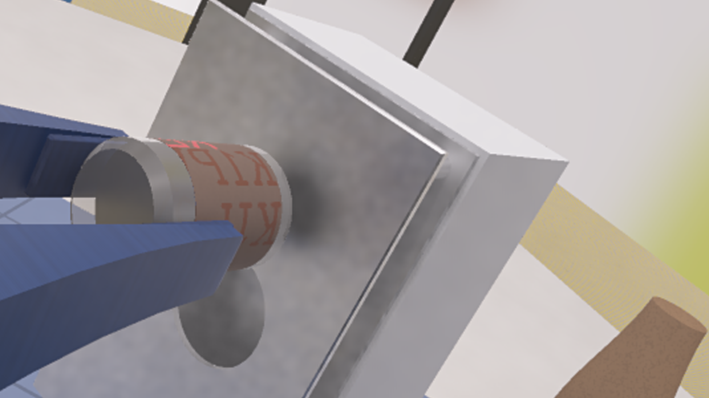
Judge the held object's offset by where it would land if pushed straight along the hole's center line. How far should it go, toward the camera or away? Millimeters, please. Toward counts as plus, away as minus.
-16.3 mm
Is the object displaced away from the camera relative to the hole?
No
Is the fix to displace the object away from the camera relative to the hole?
Yes
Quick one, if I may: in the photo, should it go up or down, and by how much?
Down, 18.6 mm
